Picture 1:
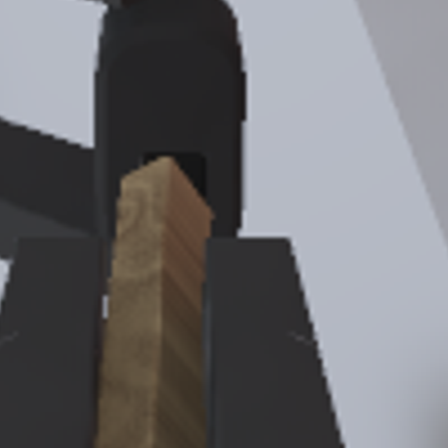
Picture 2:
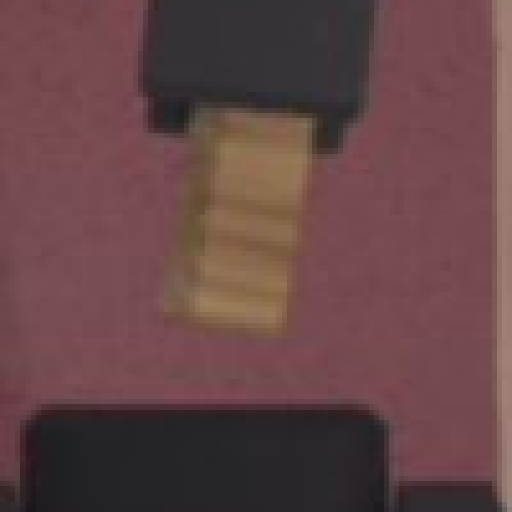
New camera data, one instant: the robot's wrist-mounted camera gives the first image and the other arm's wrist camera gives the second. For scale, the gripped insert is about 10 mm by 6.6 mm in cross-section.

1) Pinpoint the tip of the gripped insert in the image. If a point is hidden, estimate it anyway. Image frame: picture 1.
(167, 194)
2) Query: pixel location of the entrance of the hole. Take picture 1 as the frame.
(174, 196)
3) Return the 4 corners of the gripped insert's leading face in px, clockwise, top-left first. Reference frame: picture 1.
(120, 176), (169, 153), (213, 212), (165, 234)
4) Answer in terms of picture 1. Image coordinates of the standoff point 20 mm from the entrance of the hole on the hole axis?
(176, 293)
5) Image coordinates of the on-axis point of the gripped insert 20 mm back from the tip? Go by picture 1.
(159, 325)
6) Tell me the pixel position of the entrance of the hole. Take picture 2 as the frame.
(267, 406)
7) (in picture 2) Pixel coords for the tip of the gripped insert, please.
(218, 325)
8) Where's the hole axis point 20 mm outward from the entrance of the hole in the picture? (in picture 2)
(264, 190)
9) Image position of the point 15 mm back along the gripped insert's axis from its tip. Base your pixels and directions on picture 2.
(245, 166)
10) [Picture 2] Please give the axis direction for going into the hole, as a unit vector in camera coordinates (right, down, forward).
[0.00, 0.97, -0.23]
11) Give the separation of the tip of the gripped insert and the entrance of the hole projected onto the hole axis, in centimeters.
0.73
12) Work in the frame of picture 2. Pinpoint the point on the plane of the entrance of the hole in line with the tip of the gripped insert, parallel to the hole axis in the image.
(218, 406)
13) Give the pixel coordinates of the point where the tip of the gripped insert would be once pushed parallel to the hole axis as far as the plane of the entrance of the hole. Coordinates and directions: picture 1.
(166, 163)
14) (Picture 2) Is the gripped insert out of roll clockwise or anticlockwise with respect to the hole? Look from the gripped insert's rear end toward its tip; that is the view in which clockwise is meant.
Anticlockwise
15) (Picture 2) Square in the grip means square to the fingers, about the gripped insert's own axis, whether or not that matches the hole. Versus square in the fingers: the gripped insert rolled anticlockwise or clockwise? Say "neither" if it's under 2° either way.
Anticlockwise
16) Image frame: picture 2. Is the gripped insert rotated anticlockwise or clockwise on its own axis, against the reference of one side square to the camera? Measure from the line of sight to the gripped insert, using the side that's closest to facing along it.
Anticlockwise
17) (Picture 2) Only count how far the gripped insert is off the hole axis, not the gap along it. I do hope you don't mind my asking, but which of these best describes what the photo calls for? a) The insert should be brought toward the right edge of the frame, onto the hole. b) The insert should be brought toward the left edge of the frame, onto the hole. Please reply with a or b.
a
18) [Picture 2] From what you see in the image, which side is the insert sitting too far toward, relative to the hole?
The left
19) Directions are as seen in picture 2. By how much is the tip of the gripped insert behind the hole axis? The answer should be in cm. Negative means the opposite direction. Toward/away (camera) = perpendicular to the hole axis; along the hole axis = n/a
-0.11
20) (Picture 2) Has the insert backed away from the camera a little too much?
No
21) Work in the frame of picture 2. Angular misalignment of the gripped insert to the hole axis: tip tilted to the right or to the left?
Left
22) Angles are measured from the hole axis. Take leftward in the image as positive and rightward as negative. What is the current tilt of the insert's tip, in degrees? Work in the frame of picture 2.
10°
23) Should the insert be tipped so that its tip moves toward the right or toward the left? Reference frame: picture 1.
Its tip should move toward the left.
